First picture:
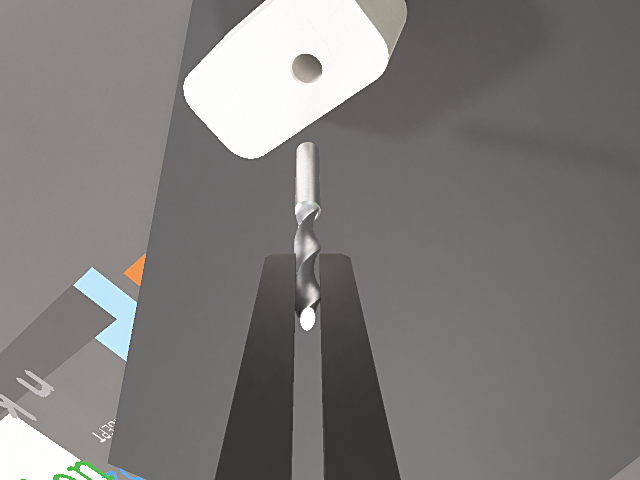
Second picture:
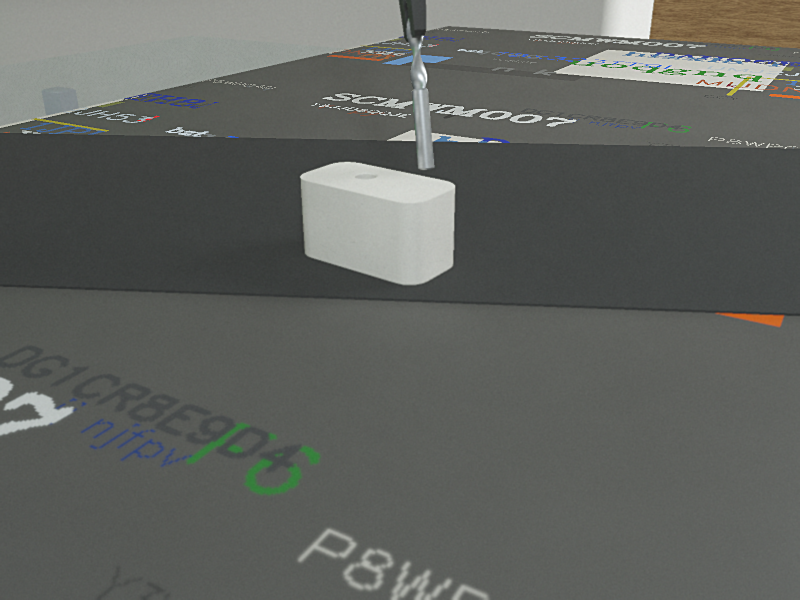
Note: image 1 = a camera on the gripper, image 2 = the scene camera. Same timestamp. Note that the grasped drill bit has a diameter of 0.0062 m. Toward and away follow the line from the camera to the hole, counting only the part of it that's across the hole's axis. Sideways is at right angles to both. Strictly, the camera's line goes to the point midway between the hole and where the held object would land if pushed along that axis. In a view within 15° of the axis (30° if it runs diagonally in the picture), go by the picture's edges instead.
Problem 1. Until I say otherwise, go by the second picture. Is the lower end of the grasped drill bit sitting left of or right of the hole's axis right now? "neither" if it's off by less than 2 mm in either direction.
right

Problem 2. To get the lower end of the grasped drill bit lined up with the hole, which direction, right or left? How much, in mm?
22.8 mm left

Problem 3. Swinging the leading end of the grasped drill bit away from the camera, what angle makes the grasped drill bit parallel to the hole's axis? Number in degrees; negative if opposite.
15

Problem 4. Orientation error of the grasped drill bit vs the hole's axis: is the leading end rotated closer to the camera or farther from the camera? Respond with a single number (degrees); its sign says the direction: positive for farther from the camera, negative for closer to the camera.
-15

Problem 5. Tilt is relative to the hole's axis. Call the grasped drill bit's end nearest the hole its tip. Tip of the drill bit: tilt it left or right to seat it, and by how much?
Left by 5°

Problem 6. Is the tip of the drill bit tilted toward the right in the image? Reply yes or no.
yes

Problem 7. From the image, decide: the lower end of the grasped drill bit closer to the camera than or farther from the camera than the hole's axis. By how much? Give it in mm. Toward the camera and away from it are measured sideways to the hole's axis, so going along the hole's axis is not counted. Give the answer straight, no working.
5.2 mm farther

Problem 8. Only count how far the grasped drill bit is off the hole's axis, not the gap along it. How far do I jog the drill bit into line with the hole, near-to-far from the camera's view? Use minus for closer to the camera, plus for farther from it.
-5.2 mm
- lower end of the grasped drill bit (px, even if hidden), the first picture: x=307, y=150
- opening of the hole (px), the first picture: x=306, y=69
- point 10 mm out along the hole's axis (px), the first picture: x=295, y=86
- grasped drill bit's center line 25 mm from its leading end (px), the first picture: x=307, y=201
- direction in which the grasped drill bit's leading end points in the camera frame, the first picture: [-0.01, -0.60, 0.80]
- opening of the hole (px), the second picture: x=365, y=175
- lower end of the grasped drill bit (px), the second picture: x=426, y=169
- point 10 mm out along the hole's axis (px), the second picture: x=365, y=149
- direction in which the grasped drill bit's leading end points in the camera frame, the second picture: [0.09, 0.98, 0.18]
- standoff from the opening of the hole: 0.8 mm
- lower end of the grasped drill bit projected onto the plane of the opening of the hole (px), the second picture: x=426, y=171
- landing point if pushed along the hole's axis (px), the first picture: x=308, y=149

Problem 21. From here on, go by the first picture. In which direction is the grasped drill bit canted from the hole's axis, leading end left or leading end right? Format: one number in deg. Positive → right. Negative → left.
-13

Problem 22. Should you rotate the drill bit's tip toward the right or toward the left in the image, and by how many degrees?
Toward the right, 13°
